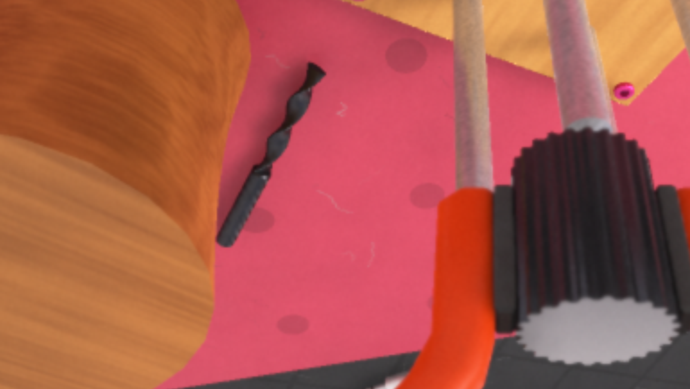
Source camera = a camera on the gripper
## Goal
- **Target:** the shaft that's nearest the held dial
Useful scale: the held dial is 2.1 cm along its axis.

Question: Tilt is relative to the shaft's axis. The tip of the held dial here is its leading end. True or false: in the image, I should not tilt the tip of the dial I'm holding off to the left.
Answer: False

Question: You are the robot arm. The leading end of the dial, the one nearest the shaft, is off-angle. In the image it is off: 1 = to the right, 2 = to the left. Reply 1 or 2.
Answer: 1

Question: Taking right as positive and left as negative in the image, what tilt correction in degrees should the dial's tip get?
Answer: -3°

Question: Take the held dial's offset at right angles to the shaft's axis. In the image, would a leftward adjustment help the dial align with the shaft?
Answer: No

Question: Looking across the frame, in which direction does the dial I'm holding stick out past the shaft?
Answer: To the left.

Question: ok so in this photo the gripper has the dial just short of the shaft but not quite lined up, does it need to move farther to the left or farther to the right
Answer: farther to the right

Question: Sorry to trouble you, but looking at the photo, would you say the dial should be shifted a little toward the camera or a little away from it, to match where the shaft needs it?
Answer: away

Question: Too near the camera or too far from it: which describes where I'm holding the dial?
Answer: Too near the camera.

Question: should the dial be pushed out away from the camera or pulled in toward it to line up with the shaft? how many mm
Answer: pushed out away from the camera, 1.4 mm
